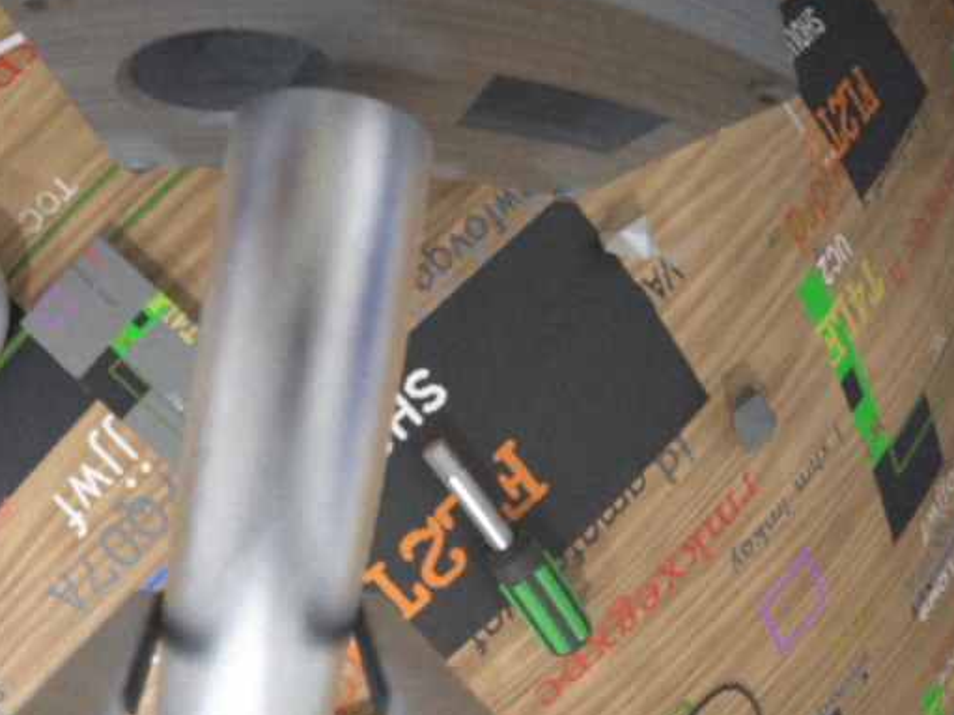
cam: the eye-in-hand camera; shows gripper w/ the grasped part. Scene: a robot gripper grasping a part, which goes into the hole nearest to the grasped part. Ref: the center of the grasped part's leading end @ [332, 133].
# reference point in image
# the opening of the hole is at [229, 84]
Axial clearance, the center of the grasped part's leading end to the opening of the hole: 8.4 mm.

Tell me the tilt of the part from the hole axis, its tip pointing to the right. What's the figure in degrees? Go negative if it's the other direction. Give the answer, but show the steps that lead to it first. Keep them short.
Tip at [332, 133]
50 mm back along its center line: [286, 438]
If it were straight, that would be at [329, 441]
The difference has a component of 43.7 px to the left
At about 6.43 px/mm, that's 43.7 / 6.43 = 6.8 mm
Its tail end leans asin(6.8 / 50) = 8° that way, so its tip points to the right
=> 8
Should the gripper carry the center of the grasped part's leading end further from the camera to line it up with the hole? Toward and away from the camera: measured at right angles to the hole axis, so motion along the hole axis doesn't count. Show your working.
Tip at [332, 133], hole at [229, 84]
Gap along the axis ≈ 8.4 mm
Pushed straight in, it lands at [332, 88]
Its miss has a component of 3.3 px further from the camera
Scale that way ≈ 2.6 px/mm
Offset = 3.3 / 2.6 = 1.3 mm
=> no
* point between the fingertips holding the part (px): [257, 601]
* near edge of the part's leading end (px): [342, 91]
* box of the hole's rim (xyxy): [127, 35, 332, 121]
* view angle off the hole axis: 63 degrees
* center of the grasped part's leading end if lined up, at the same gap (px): [228, 129]
